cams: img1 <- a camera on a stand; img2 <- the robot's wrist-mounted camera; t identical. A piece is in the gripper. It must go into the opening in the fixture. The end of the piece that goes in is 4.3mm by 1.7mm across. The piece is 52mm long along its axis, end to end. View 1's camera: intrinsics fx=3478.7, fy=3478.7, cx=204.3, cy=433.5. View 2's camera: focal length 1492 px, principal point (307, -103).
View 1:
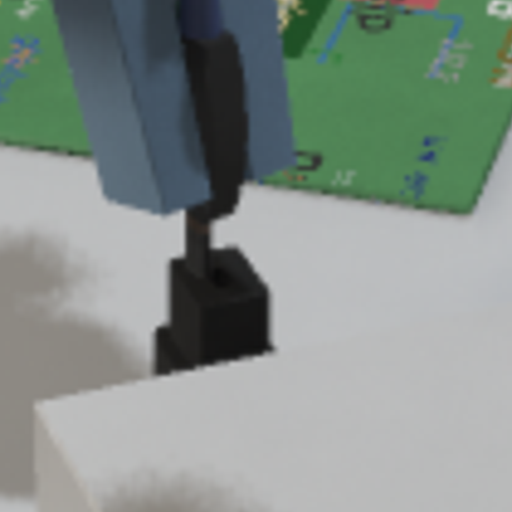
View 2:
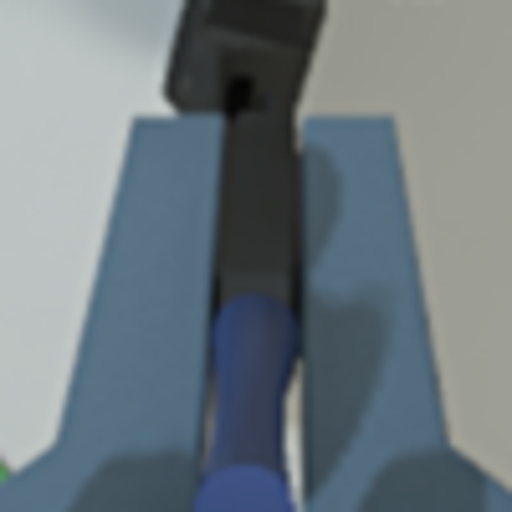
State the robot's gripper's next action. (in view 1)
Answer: Turn the piece 15.4° clockwise, as seen from its tail end. Move the piece 3 mm right and 1 mm to the far side. Then push it straight in.
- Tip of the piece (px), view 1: (198, 271)
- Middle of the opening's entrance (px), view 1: (219, 276)
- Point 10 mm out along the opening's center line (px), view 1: (219, 209)
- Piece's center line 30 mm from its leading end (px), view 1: (198, 62)
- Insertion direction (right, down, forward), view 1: [0.00, 0.81, 0.59]
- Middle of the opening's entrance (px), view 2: (238, 99)
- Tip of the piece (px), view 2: (269, 112)
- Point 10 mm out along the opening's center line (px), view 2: (232, 149)
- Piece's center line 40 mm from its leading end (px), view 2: (253, 383)
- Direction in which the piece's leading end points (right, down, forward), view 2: [0.00, -0.28, 0.96]
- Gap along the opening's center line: 2 mm
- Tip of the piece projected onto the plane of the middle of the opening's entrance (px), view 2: (269, 105)
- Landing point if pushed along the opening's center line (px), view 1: (198, 281)
